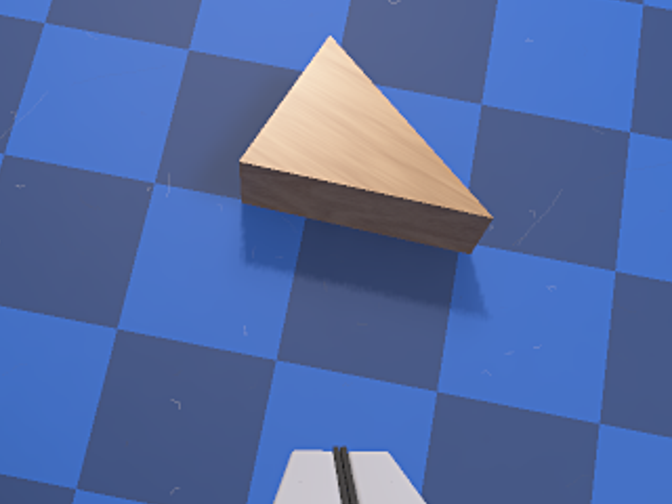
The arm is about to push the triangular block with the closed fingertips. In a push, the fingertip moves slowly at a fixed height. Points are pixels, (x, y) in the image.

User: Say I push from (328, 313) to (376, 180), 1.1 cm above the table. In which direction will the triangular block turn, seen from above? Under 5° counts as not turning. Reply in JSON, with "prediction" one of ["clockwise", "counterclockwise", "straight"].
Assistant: {"prediction": "counterclockwise"}
